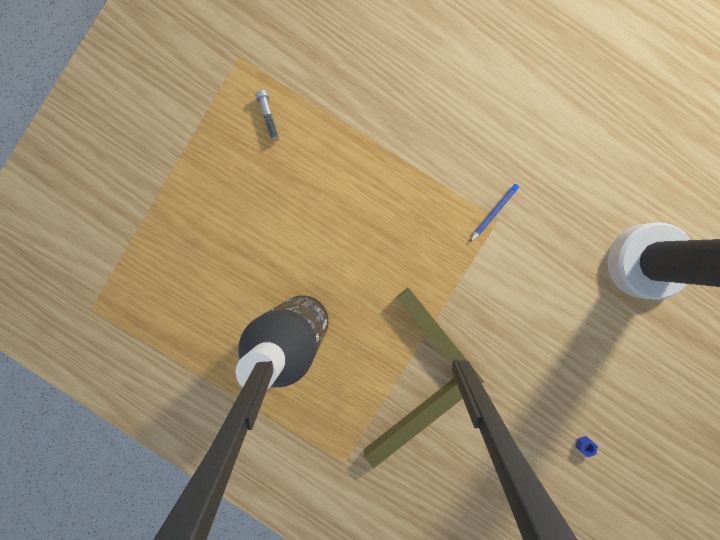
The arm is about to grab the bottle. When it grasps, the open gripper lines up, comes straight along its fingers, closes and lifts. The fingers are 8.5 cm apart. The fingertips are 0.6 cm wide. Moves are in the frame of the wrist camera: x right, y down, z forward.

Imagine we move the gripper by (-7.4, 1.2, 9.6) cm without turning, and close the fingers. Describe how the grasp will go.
It's held firmly, and lifts cleanly.

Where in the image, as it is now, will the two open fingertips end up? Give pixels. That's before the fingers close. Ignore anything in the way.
(210, 344) and (320, 343)

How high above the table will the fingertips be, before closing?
14.9 cm
